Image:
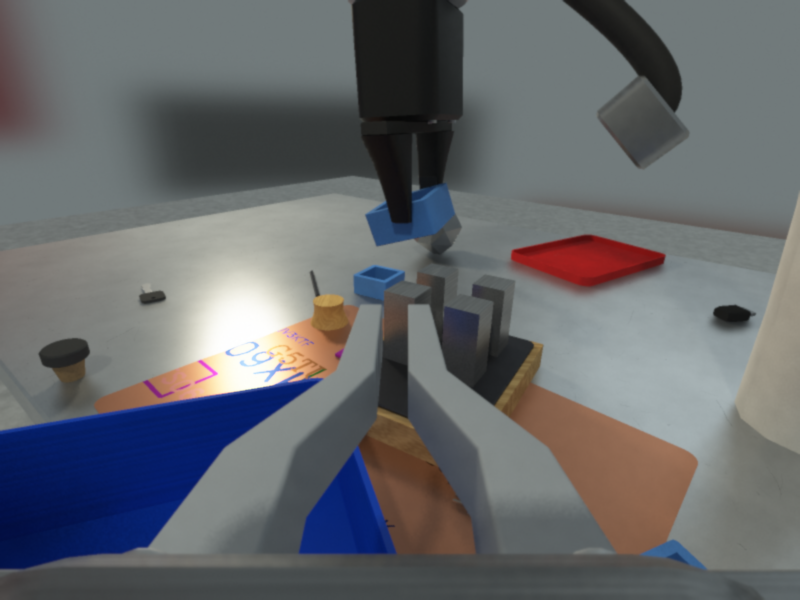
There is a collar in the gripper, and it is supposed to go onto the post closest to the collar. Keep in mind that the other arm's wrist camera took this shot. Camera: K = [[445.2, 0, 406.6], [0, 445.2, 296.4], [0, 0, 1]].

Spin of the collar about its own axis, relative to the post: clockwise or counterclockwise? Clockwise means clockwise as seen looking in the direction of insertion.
counterclockwise
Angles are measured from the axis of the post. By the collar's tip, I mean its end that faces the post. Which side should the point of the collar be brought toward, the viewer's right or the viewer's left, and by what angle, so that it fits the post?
The viewer's left, 19°
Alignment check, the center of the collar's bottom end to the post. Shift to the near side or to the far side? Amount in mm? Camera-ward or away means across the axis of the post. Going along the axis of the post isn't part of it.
2 mm to the far side
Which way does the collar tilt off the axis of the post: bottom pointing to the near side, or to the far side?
near side
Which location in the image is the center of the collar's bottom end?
[416, 229]
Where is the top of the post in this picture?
[408, 288]
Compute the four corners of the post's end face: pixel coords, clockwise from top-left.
[384, 290], [402, 280], [431, 287], [414, 298]
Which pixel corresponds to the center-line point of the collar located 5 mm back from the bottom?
[414, 221]
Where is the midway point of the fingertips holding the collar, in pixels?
[416, 215]
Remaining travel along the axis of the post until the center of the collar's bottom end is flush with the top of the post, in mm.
40 mm
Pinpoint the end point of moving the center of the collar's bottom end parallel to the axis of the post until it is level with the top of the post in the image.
[414, 290]
